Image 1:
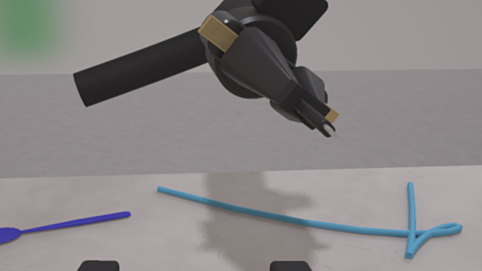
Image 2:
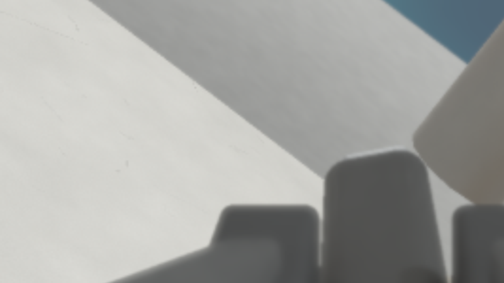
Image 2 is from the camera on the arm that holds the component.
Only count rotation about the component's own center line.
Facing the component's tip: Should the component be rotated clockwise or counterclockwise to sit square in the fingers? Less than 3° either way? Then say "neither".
counterclockwise
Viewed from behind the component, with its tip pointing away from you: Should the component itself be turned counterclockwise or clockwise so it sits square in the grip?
clockwise
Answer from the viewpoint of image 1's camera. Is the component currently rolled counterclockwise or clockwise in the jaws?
clockwise
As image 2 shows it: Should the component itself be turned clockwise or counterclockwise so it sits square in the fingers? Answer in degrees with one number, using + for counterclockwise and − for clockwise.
-10
